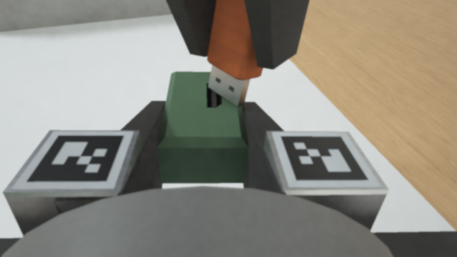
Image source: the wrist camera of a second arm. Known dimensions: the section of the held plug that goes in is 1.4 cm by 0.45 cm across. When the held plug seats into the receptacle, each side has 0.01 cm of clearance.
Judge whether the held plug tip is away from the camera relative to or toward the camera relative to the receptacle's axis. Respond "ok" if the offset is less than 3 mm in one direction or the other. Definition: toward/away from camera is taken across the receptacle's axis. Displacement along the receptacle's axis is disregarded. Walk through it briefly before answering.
Tip at [227, 95], receptacle at [214, 94]
Gap along the axis ≈ 0.8 mm
Pushed straight in, it lands at [227, 97]
Its miss has a component of 2.4 px toward the camera
Scale that way ≈ 1.73 px/mm
Offset = 2.4 / 1.73 = 1.4 mm
Final answer: ok
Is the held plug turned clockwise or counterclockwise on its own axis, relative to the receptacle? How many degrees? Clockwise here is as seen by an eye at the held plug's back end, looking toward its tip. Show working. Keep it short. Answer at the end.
Across its tip, its midline runs from [213, 86] to [242, 105]
Matched to the receptacle, that would run from [225, 86] to [229, 106]
So it's rolled about 38° counterclockwise
Final answer: counterclockwise, 38°
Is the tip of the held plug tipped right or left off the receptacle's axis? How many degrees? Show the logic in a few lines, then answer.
Tip at [227, 95]
20 mm back along its center line: [240, 32]
If it were straight, that would be at [231, 34]
The difference has a component of 9.8 px right
At about 3.6 px/mm, that's 9.8 / 3.6 = 2.7 mm
Its back end leans asin(2.7 / 20) = 8° that way, so its tip points left
Final answer: left, 8°
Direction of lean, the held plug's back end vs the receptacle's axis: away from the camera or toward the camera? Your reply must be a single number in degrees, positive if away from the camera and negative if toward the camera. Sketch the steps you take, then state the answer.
If it were straight, the held plug would be seen about 57° from end-on
It's seen about 65° from end-on
Its back end leans 65 - 57 = 8° away from the camera, so its tip points toward the camera
Final answer: +8
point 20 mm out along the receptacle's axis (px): [216, 34]
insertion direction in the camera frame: [-0.04, 0.81, 0.59]
